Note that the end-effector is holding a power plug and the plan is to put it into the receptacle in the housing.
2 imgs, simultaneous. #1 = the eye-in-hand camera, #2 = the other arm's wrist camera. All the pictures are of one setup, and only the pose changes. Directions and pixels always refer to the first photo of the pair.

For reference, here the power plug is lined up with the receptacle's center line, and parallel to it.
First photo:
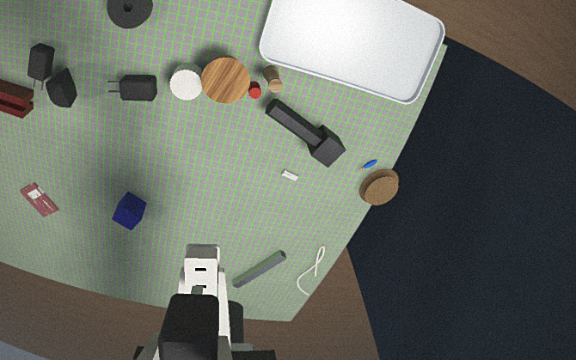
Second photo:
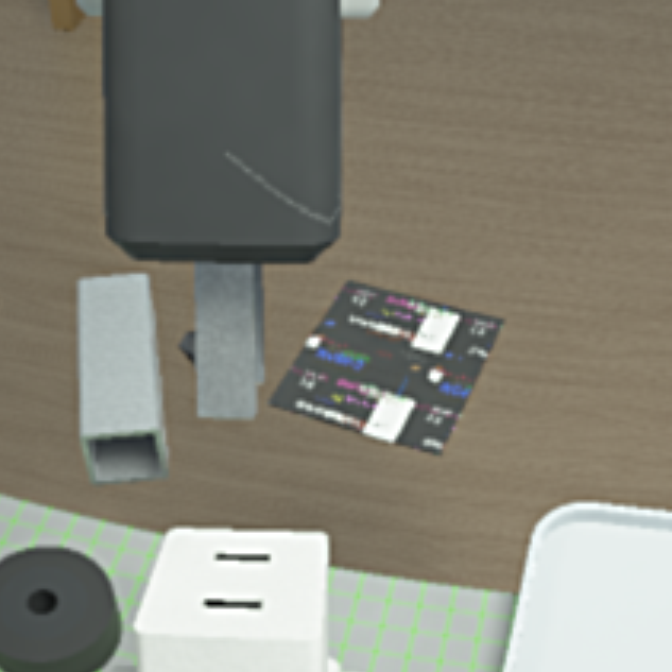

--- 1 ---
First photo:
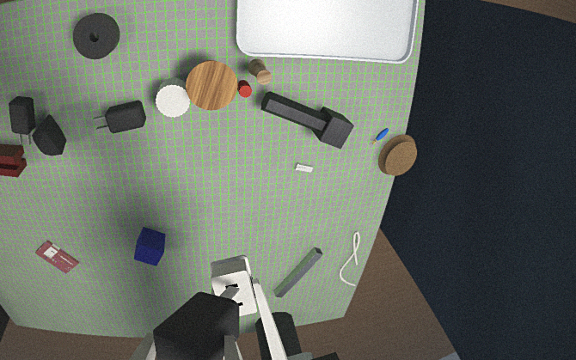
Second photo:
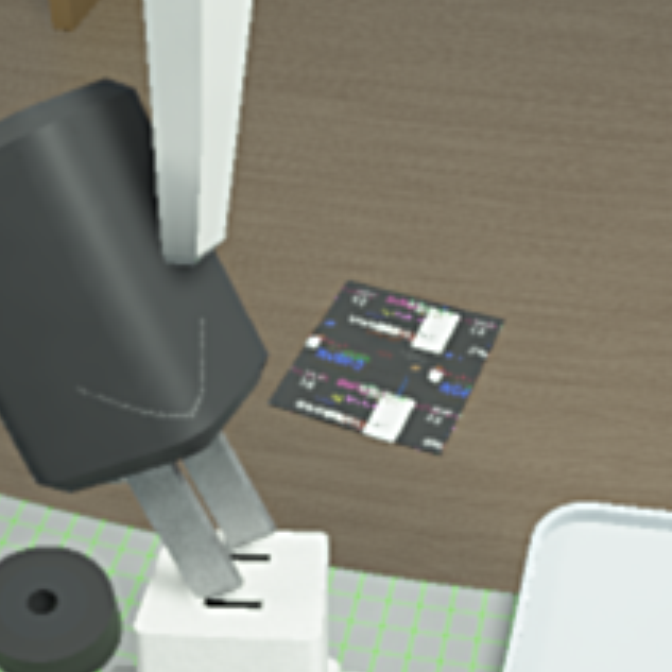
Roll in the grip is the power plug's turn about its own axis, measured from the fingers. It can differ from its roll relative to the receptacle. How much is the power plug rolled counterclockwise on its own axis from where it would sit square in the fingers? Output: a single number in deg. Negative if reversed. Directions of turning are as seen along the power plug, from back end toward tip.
2
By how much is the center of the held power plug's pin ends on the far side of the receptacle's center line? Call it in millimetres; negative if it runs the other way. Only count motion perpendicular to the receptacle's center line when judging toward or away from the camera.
-0.2
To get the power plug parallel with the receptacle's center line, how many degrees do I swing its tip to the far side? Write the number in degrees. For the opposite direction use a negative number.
5
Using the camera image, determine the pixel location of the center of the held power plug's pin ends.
(234, 297)
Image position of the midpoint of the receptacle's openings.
(234, 295)
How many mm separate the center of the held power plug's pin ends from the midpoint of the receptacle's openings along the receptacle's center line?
2.0 mm
